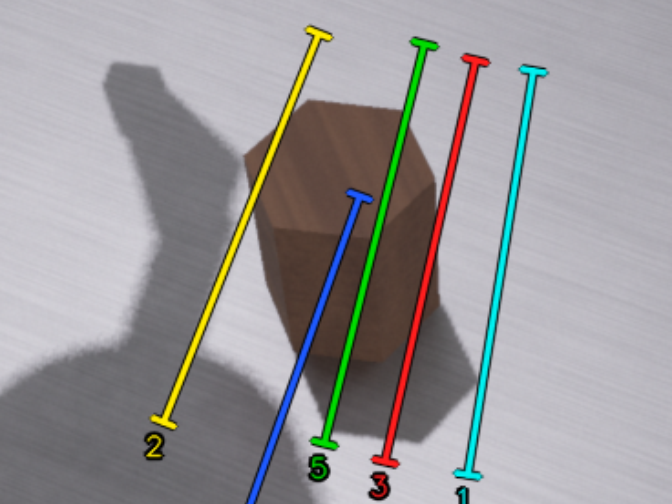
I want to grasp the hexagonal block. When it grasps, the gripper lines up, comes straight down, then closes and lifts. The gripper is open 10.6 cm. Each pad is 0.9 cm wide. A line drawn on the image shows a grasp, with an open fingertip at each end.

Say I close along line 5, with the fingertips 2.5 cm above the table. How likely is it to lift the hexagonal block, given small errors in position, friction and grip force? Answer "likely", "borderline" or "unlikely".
likely
